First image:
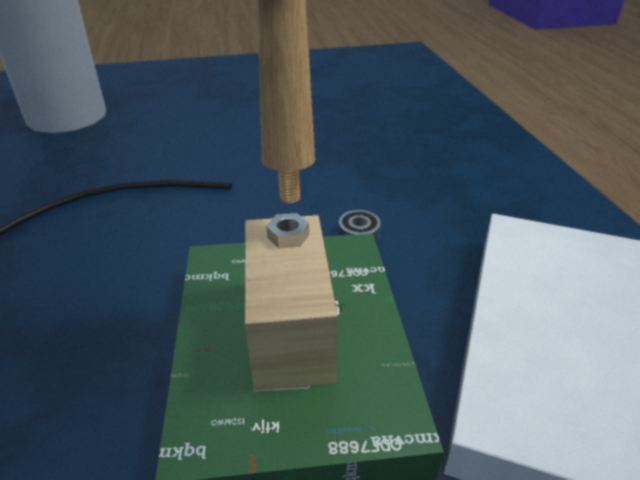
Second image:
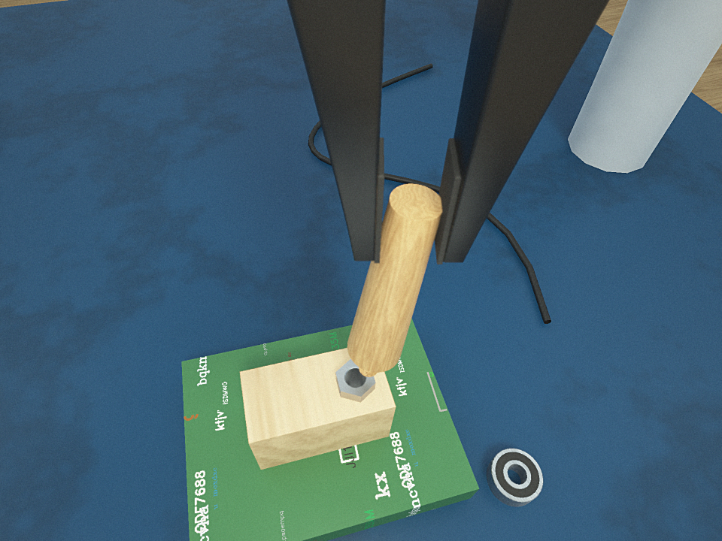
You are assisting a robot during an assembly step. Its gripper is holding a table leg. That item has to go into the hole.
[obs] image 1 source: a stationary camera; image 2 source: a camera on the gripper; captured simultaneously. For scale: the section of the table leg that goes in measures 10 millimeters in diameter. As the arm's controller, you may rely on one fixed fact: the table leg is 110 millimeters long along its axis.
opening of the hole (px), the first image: (287, 224)
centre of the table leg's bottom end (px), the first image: (289, 198)
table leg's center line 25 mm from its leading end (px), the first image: (287, 150)
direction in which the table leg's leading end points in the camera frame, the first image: [0.01, 0.84, 0.54]
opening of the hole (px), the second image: (355, 377)
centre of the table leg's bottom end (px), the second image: (368, 368)
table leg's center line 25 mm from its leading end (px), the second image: (375, 342)
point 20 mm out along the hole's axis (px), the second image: (356, 358)
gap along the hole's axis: 11 mm
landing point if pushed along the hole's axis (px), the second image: (367, 378)
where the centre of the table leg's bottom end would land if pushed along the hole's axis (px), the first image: (290, 217)

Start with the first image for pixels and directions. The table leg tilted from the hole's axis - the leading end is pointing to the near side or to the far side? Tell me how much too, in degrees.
near side, 5°

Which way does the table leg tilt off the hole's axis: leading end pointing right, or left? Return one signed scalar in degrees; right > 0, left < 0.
-1

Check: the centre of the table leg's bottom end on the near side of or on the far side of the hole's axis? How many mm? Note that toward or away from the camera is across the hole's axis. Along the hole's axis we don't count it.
far side, 6 mm

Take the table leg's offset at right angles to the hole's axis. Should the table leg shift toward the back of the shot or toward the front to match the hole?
Toward the front
